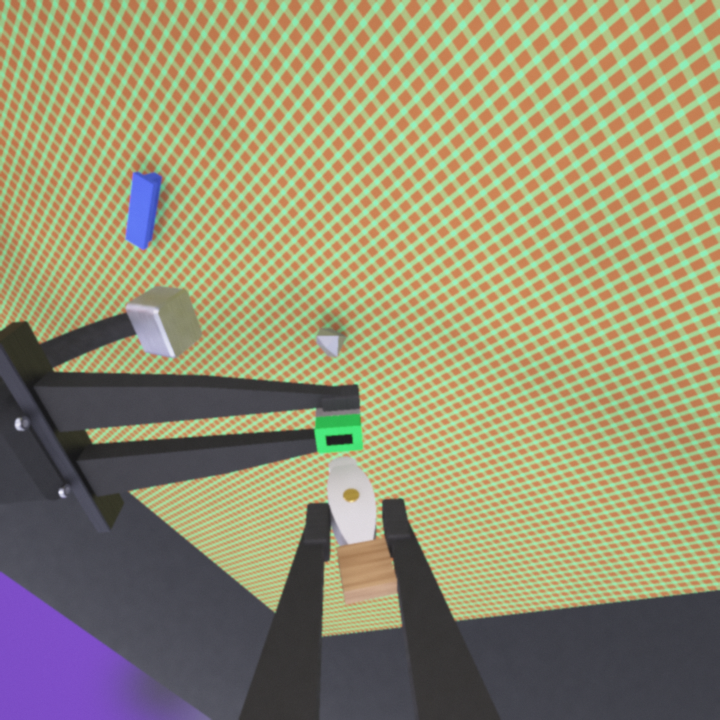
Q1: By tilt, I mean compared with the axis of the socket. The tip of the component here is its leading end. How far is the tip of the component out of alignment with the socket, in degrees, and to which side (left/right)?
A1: 8.0 degrees, left
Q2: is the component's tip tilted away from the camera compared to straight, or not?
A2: yes
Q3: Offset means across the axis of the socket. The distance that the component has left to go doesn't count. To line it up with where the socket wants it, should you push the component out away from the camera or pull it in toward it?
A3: Push out
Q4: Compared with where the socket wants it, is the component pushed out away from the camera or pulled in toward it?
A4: Pulled in
